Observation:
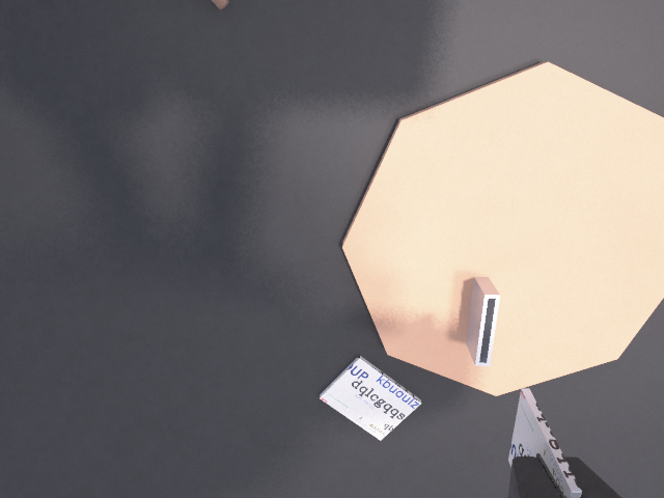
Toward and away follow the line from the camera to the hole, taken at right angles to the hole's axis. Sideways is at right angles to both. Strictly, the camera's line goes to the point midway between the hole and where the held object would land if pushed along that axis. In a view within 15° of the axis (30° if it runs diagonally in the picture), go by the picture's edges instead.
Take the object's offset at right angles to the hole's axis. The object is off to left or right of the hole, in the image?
Left
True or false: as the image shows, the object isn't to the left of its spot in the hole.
False
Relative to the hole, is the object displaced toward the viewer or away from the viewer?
Away from the viewer
